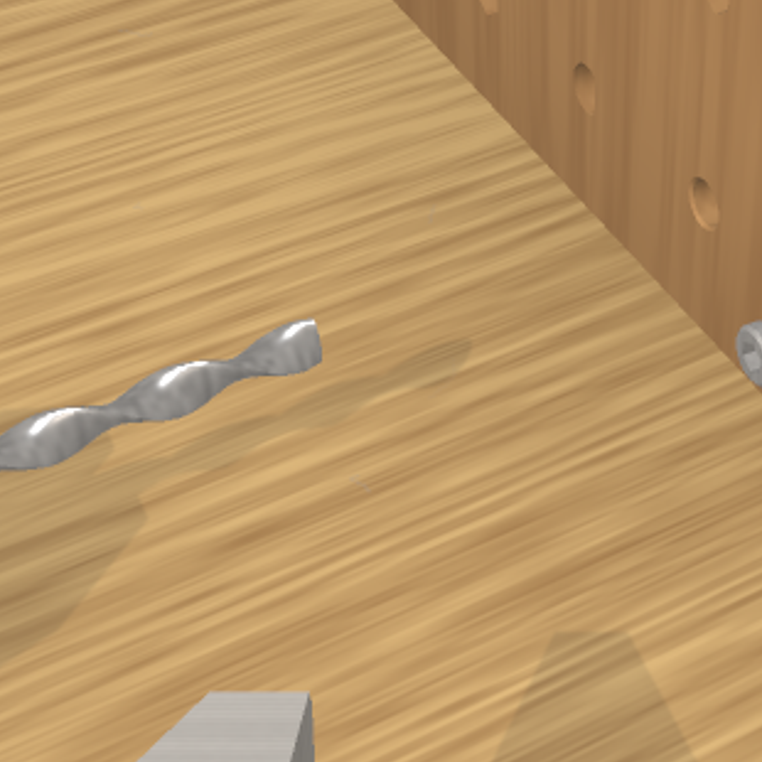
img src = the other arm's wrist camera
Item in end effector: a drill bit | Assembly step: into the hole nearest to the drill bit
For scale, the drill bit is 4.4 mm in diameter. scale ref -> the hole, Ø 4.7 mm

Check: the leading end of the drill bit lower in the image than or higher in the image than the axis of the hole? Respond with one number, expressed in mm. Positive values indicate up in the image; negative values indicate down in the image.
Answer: -0.7

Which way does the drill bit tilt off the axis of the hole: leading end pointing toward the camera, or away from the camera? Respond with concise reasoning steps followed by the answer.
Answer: Leading end at (316, 340)
20 mm back along its center line: (93, 422)
If it were straight, that would be at (89, 415)
The difference has a component of 1.1 px toward the camera
At about 1.83 px/mm, that's 1.1 / 1.83 = 0.6 mm
Its tail end leans asin(0.6 / 20) = 2° that way, so its leading end points away from the camera
Final answer: away

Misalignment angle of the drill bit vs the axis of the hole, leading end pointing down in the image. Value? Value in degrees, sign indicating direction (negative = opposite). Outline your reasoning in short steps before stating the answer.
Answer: Leading end at (316, 340)
20 mm back along its center line: (93, 422)
If it were straight, that would be at (89, 415)
The difference has a component of 7.5 px down in the image
At about 12.29 px/mm, that's 7.5 / 12.29 = 0.6 mm
Its tail end leans asin(0.6 / 20) = 2° that way, so its leading end points up in the image
Final answer: -2
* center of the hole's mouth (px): (703, 204)
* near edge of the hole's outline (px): (714, 200)
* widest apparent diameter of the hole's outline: 50 px
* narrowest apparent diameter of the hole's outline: 22 px
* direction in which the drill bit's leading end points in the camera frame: [0.85, -0.32, 0.41]
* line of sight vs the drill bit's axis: 73 degrees
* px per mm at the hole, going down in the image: 10.7
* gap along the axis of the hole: 39.6 mm
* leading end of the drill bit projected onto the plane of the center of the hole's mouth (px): (709, 209)
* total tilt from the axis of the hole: 3 degrees
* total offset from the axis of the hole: 1.1 mm
